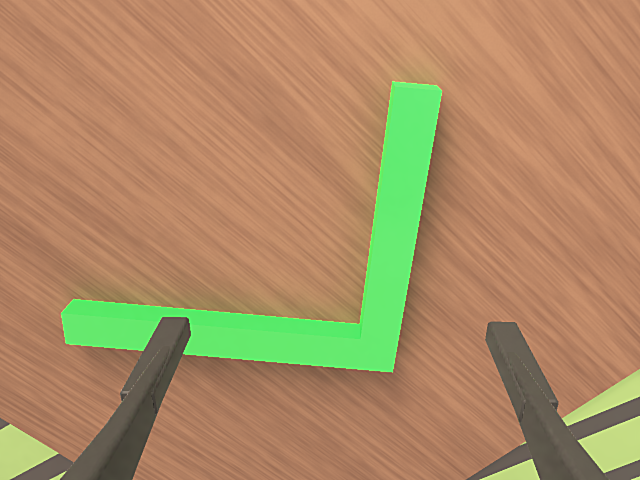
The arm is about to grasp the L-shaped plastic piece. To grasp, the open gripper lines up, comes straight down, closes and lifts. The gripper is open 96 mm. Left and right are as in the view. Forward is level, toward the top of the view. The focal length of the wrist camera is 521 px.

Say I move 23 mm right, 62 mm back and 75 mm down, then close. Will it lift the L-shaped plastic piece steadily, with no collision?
No.
